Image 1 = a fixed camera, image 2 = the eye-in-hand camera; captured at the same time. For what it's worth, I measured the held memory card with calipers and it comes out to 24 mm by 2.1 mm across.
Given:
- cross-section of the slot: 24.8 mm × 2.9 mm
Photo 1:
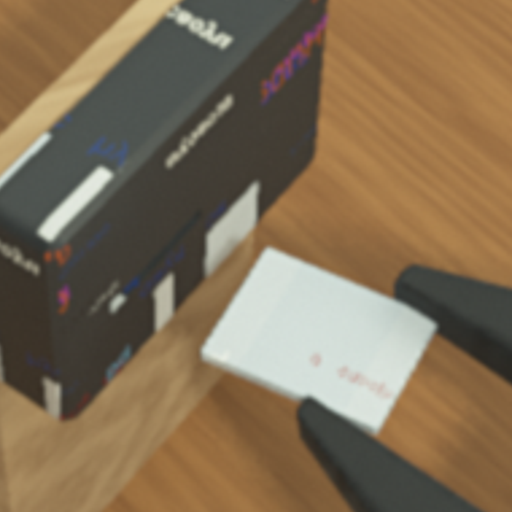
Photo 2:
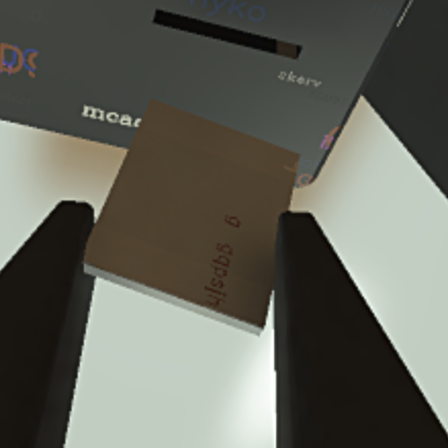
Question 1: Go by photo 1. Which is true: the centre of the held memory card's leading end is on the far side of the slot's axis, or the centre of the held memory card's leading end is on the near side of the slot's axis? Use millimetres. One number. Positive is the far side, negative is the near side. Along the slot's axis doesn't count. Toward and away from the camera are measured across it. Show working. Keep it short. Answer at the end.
Photo 1: leading end at (234,302), slot at (157,259)
Photo 2: leading end at (224,130), slot at (228,34)
Let g be the gap along the axis, d the offset away from photo 1's camera, and s the offset downward in photo 1
s ≈ -0.9 mm
In photo 1 it looks 14.7 mm out along the axis: 0.94 g + 0.35 d = 14.7
In photo 2 it looks 14.3 mm out along the axis: 0.58 g - 0.78 d - 0.22 s = 14.3
Solving: g = 17.5 mm, d = -5.1 mm
Answer: -5.1

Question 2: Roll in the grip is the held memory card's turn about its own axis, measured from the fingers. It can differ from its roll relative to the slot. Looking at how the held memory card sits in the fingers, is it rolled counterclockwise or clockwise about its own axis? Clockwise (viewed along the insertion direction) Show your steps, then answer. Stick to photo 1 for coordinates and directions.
Across its leading end, its midline runs from (200,354) to (266,250)
Square in the fingers, that would run from (201,363) to (265,241)
So it's rolled about 15° clockwise
Answer: Clockwise

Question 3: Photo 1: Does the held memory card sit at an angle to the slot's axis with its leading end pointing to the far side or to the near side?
Near side

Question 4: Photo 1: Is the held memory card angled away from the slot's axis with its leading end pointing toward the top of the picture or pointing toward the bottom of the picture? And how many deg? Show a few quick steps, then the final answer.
Leading end at (234,302)
30 mm back along its center line: (396,371)
If it were straight, that would be at (381,395)
The difference has a component of 28.1 px toward the top of the picture
At about 6.12 px/mm, that's 28.1 / 6.12 = 4.6 mm
Its rear end leans asin(4.6 / 30) = 9° that way, so its leading end points toward the bottom of the picture
Answer: 9° down

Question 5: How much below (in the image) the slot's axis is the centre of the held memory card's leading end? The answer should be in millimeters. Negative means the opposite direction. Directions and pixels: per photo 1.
-0.9
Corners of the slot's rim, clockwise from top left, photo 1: (200,208), (200,218), (112,312), (111,302)
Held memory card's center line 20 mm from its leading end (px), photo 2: (193,227)
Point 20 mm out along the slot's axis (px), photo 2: (222,116)
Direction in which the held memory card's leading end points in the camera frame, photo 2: [0.22, -0.66, 0.72]
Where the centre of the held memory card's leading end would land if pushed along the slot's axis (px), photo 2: (229,59)
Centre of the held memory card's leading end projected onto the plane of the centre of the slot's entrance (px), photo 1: (151,249)
